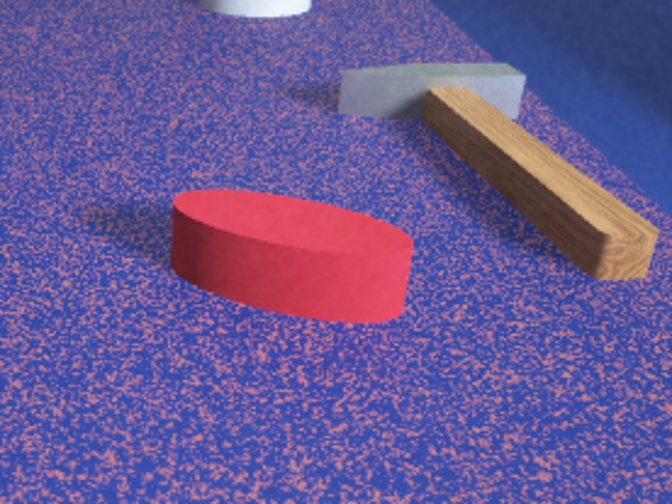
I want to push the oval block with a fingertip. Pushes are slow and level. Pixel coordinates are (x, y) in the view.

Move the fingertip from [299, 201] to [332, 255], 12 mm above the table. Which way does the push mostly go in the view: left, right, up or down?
down

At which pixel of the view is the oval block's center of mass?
[284, 252]

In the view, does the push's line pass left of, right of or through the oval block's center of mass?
Right of it

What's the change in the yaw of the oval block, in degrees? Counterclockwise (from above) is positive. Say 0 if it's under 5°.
-31
